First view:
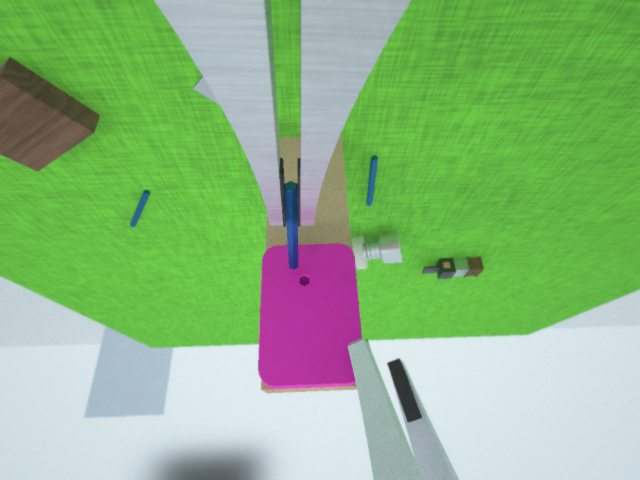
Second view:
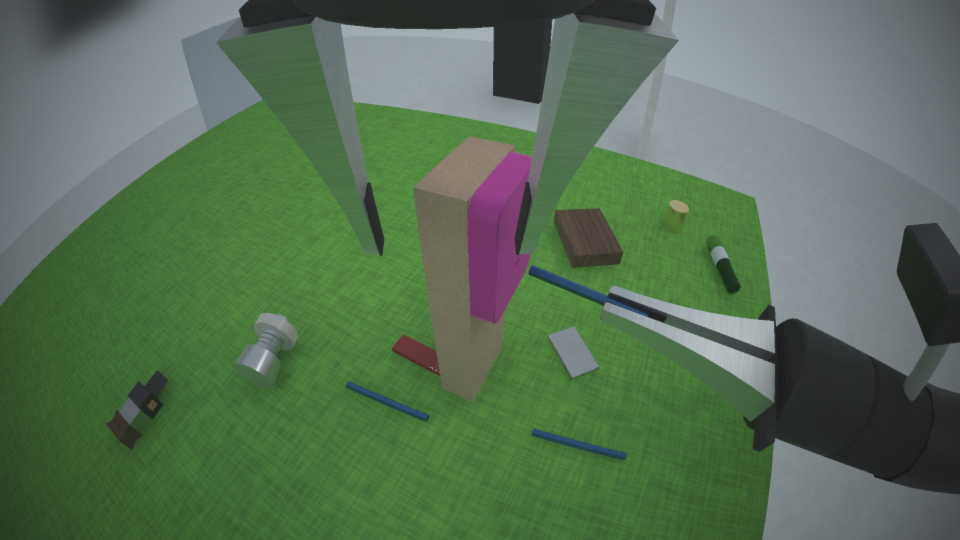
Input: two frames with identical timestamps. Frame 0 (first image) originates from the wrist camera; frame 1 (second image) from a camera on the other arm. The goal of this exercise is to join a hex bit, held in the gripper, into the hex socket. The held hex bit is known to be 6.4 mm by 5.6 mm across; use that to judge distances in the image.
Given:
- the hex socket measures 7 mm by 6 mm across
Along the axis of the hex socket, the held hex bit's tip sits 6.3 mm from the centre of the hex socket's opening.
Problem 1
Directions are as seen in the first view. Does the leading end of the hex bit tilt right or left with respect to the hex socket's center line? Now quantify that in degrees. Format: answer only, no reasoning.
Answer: left, 3°

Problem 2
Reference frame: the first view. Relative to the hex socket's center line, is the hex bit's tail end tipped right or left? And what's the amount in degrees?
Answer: right, 3°

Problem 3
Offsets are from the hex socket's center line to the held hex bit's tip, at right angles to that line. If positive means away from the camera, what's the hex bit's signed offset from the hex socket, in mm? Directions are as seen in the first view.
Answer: +8 mm

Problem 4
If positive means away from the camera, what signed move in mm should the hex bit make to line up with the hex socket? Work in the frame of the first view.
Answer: -8 mm

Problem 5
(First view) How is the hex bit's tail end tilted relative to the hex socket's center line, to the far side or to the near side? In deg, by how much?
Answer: far side, 3°

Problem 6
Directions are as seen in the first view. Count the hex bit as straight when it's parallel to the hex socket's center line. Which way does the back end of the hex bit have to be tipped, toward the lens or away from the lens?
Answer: Toward the lens

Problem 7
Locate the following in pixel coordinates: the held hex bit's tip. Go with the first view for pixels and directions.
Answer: [293, 265]

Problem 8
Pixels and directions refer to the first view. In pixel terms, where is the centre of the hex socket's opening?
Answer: [304, 280]

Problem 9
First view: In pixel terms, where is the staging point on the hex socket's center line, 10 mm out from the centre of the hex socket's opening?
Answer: [303, 274]

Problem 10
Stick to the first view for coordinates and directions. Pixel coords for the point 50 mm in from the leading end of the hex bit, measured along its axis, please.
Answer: [291, 217]

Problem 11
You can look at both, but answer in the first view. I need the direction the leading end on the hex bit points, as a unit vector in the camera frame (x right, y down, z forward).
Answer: [-0.05, 0.51, 0.86]

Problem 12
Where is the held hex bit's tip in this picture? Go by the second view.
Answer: [530, 269]

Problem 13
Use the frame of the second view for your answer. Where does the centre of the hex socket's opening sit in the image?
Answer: [517, 264]

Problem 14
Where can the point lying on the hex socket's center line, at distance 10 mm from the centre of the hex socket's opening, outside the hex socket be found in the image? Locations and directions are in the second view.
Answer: [533, 269]

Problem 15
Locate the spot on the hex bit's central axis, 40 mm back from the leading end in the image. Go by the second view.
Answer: [593, 295]

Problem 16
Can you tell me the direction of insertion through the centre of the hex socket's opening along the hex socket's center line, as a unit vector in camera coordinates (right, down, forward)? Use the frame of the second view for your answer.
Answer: [-0.91, -0.30, 0.30]

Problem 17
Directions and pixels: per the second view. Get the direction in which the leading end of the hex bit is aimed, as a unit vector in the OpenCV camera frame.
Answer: [-0.88, -0.37, 0.28]

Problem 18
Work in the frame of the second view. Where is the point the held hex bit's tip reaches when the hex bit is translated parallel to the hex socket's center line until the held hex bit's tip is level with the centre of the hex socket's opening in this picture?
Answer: [520, 266]

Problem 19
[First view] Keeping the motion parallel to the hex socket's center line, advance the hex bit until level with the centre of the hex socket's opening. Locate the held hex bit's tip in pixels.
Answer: [294, 269]
